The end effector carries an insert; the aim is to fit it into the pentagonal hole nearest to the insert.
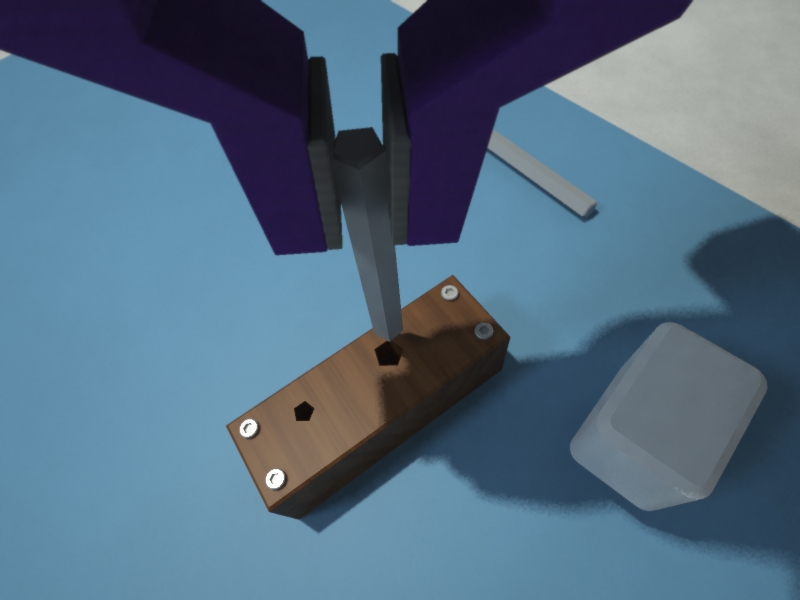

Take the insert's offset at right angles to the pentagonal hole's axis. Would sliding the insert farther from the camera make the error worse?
Yes
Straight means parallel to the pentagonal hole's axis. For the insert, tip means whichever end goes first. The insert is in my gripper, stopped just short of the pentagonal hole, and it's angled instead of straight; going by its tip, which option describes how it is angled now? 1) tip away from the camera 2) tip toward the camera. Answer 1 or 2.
1
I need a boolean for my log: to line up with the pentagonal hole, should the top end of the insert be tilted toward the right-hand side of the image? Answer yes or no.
no
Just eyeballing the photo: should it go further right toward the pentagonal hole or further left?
It should go further left.
